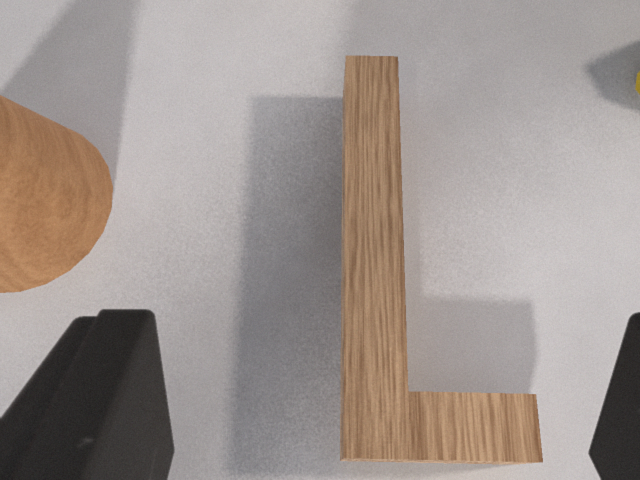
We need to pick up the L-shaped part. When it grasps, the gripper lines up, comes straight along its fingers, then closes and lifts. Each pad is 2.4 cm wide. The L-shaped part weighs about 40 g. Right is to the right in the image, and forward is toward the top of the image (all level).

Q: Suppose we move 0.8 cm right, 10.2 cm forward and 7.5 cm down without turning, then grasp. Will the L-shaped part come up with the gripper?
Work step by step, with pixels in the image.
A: Open fingertips: (273, 86) and (472, 87)
Their height above the table: 2.8 cm
Way in: clear.
The fingers overlap it by 0.9 cm from their tips.
Width at the pads: 1.6 cm
Once gripped, the pads press on it head-on.
Weight: about 40 g
Center of mass: (389, 283)
The pads can hold that.
Answer: Yes.

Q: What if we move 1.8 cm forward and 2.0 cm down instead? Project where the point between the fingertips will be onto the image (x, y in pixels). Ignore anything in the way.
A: (370, 299)

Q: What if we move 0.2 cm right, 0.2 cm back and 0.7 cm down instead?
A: (392, 408)

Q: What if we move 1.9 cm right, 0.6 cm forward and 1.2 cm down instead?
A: (492, 360)

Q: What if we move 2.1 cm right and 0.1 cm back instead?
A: (539, 394)
